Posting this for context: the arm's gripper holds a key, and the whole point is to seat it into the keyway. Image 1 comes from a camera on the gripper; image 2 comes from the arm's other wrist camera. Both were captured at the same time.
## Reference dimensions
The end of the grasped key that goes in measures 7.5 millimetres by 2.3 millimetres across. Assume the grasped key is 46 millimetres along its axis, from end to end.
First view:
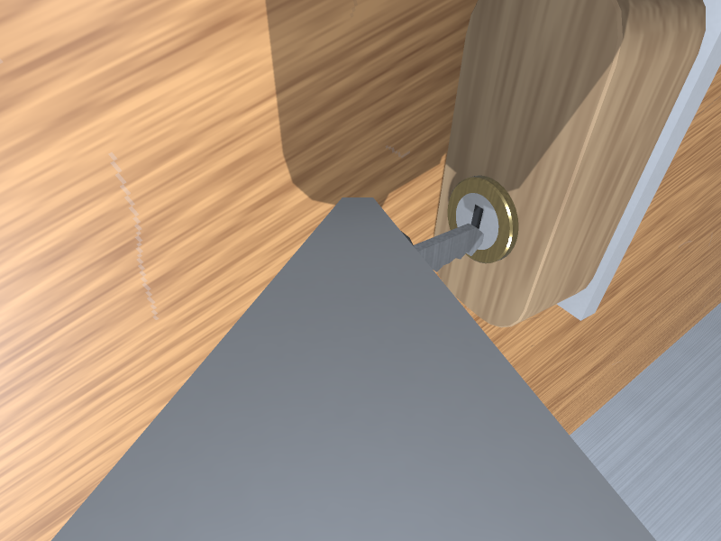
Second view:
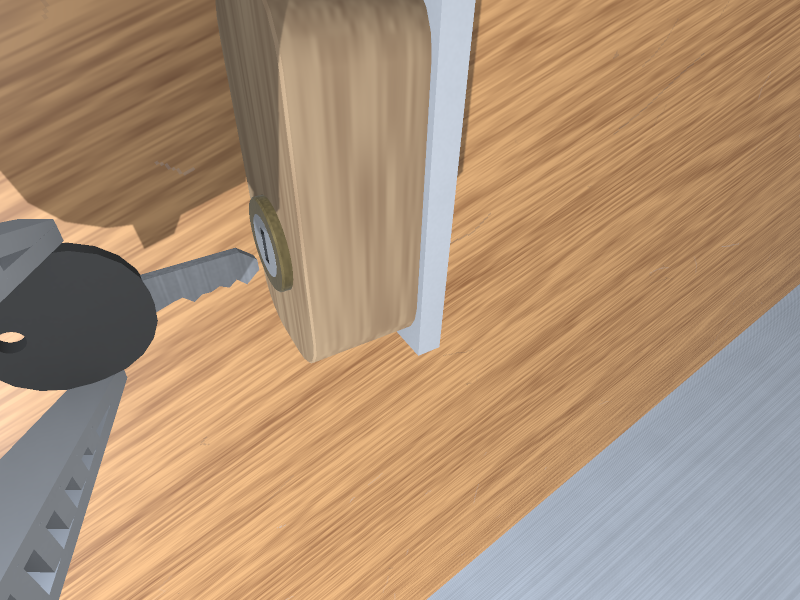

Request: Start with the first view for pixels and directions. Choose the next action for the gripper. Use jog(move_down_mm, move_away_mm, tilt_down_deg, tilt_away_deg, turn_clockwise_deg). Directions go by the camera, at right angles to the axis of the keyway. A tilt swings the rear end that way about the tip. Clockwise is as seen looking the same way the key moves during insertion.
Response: jog(-3.4, 3.2, -3, 2, 2)
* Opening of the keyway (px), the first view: (476, 221)
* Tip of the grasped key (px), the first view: (479, 236)
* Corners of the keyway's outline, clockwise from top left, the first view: (475, 204), (483, 209), (476, 239), (468, 233)
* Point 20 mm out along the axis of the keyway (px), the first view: (406, 244)
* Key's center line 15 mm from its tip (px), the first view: (428, 258)
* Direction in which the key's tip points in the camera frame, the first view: [0.83, -0.34, 0.45]
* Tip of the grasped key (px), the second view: (256, 262)
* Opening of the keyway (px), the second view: (264, 246)
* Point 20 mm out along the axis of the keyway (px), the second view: (162, 271)
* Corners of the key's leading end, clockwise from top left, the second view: (253, 254), (257, 259), (259, 269), (255, 264)
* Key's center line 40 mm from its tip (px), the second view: (15, 335)
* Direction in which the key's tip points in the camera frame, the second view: [0.83, -0.34, 0.45]
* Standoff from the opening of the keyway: 3.3 mm
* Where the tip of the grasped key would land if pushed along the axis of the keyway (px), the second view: (272, 257)
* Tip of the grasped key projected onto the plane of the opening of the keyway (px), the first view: (490, 232)
